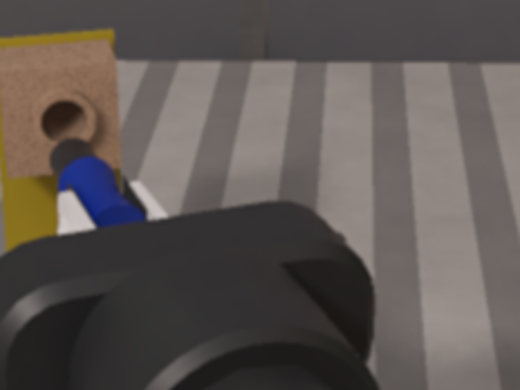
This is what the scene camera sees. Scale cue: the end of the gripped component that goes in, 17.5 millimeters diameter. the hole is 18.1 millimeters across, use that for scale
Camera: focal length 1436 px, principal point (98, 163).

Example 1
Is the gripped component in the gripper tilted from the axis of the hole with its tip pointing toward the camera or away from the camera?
toward

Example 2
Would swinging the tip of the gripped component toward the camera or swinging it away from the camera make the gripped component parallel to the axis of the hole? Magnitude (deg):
away, 3 degrees

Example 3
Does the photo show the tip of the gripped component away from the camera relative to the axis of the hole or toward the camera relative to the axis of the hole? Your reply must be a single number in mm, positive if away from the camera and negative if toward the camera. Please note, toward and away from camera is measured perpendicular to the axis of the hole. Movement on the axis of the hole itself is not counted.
+5.0

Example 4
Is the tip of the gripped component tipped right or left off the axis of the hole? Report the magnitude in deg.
left, 8 degrees

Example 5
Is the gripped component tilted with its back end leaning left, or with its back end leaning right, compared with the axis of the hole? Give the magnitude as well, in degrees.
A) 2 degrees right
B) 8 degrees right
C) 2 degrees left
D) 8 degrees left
B
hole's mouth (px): (64, 122)
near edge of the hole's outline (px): (59, 101)
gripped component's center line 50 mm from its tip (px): (105, 213)
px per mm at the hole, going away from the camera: 2.4
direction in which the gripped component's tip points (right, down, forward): [-0.25, -0.38, 0.89]
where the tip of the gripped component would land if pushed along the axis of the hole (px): (65, 134)
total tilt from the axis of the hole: 8 degrees
